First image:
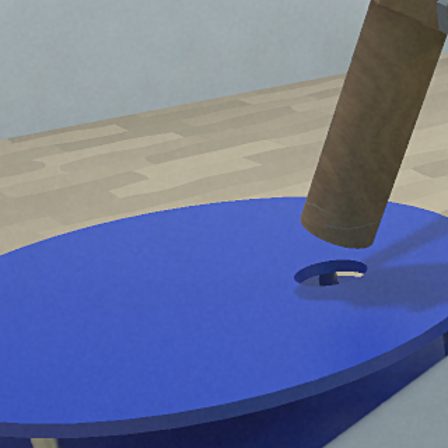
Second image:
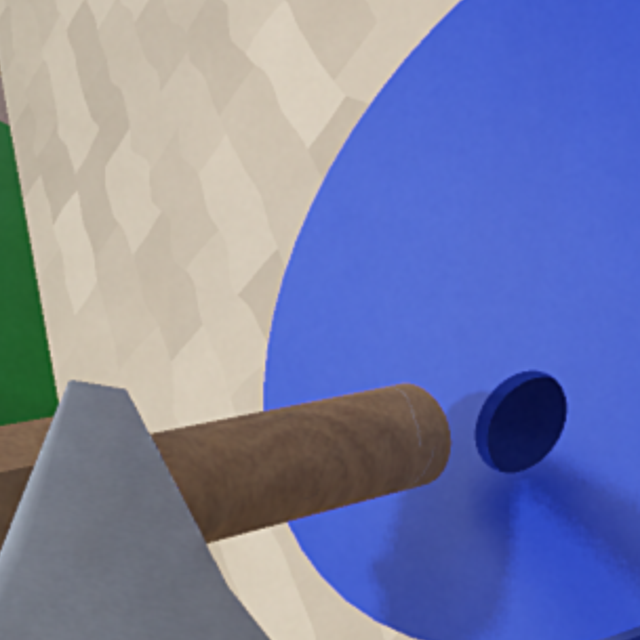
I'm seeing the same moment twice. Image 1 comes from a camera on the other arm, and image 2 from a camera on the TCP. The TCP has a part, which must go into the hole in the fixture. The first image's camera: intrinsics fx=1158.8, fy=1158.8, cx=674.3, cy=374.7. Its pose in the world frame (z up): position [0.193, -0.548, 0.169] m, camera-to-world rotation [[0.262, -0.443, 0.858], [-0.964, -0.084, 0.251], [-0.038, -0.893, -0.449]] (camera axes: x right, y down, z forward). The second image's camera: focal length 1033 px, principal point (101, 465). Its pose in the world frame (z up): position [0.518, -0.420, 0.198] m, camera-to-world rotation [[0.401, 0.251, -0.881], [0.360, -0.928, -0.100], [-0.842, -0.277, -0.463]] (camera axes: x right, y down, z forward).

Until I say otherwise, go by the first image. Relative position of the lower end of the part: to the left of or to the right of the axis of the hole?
right

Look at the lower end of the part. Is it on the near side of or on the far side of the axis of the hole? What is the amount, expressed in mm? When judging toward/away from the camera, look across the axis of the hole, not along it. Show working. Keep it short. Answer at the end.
The first image: tip at (337, 229), hole at (330, 272)
The second image: tip at (409, 435), hole at (519, 421)
Let g be the gap along the axis, d the offset away from the first image's camera, and s the offset to the right in the first image
s ≈ 2.9 mm
In the first image it looks 8.8 mm out along the axis: 0.94 g + 0.34 d = 8.8
In the second image it looks 12.8 mm out along the axis: 0.68 g - 0.56 d - 0.47 s = 12.8
Solving: g = 12.9 mm, d = -9.7 mm
Answer: near side, 9.7 mm

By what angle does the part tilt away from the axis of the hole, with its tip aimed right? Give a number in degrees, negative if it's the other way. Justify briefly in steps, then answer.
Tip at (337, 229)
30 mm back along its center line: (381, 101)
If it were straight, that would be at (312, 88)
The difference has a component of 65.4 px right
At about 5.1 px/mm, that's 65.4 / 5.1 = 12.8 mm
Its back end leans asin(12.8 / 30) = 25° that way, so its tip points left
Answer: -25
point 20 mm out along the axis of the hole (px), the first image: (315, 186)
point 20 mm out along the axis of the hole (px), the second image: (425, 379)
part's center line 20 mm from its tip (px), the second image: (307, 458)
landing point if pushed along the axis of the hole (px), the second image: (467, 458)
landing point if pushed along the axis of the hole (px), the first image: (347, 285)

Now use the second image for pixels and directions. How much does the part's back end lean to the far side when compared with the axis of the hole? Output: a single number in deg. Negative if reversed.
-10

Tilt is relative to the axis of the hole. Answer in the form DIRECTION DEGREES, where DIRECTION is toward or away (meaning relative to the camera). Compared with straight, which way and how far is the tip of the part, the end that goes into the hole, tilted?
away 10
